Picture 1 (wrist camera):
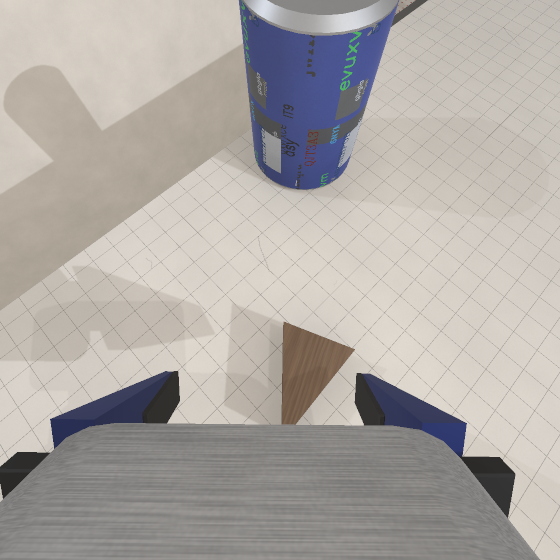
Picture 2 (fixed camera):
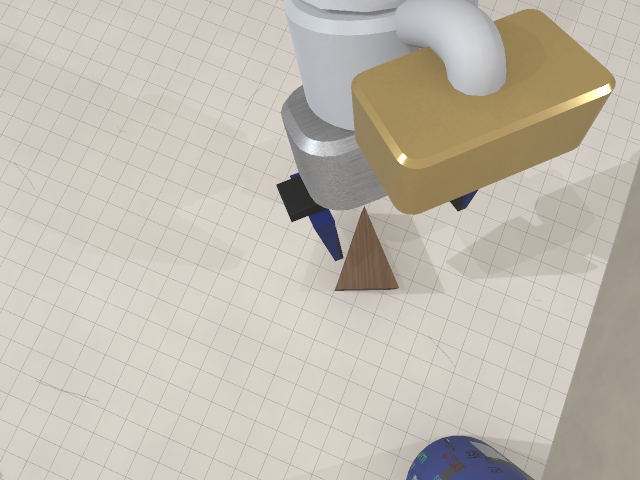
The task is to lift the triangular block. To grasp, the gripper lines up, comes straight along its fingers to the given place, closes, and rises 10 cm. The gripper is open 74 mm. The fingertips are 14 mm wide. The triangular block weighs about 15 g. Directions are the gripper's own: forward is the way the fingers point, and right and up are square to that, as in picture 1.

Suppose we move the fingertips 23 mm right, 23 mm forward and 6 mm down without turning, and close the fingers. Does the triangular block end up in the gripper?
No

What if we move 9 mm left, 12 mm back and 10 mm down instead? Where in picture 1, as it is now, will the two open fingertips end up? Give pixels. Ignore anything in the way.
(145, 426) and (337, 428)

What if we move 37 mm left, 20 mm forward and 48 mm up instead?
(107, 266) and (269, 268)

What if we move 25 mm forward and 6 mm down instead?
(196, 370) and (342, 372)

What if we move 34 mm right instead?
(260, 386) and (435, 388)
